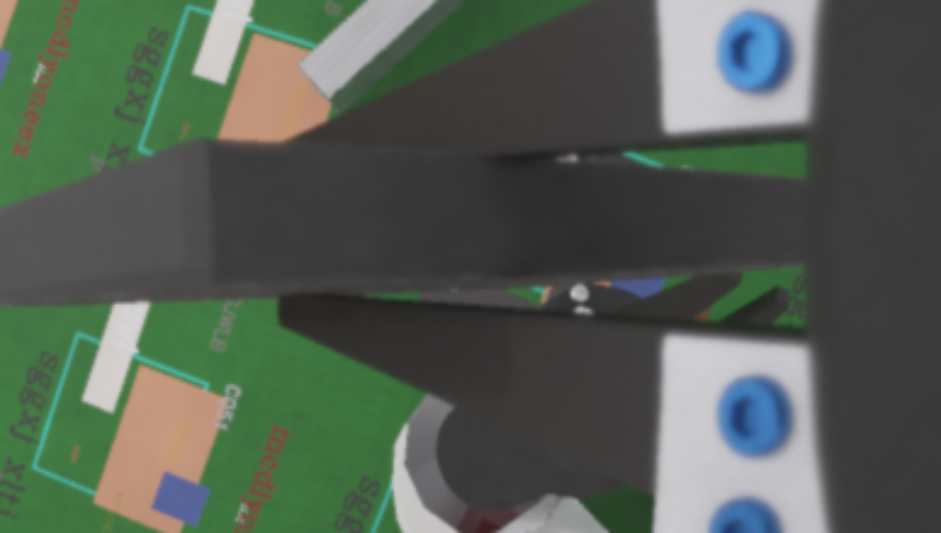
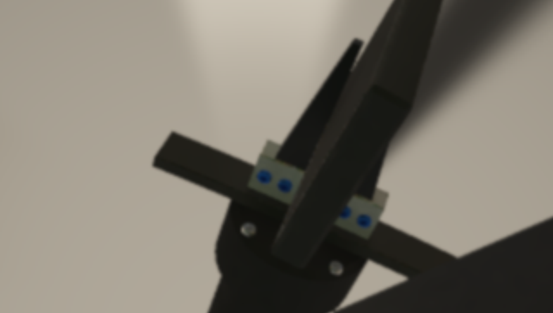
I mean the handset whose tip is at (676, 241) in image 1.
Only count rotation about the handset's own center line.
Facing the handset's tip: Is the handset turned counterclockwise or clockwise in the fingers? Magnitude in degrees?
5 degrees clockwise
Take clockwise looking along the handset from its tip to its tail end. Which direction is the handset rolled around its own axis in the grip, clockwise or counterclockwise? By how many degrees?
5 degrees clockwise
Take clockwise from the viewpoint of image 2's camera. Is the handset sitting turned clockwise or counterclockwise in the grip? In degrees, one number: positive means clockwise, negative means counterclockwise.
5
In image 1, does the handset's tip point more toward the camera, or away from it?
Away
